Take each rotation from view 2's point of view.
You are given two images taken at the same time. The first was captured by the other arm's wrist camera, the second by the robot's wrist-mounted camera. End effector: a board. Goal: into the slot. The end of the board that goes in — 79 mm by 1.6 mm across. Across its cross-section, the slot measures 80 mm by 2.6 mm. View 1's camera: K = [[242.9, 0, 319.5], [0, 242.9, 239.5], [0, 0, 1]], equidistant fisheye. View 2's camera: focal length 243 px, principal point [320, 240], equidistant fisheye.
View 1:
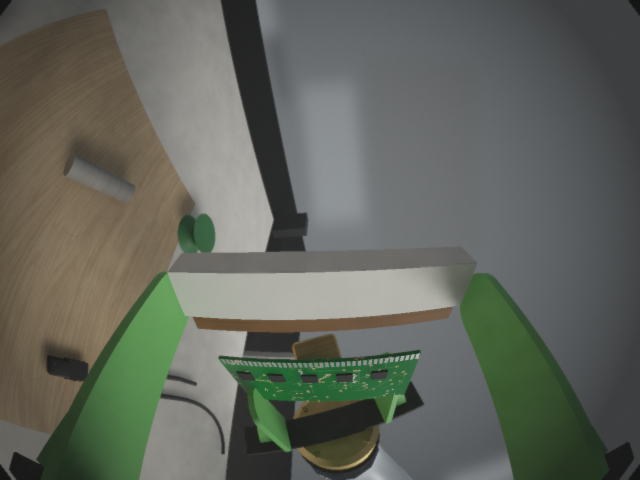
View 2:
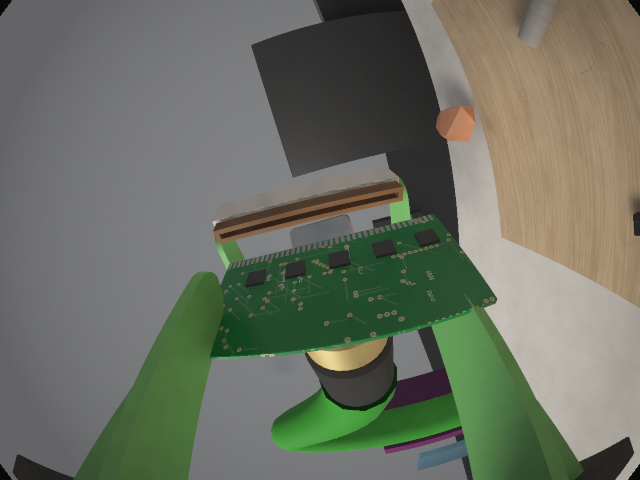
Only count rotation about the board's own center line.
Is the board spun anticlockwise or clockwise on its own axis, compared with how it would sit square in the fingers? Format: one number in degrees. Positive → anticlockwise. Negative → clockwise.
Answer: +16
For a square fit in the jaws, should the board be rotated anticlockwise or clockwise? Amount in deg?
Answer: clockwise, 16°
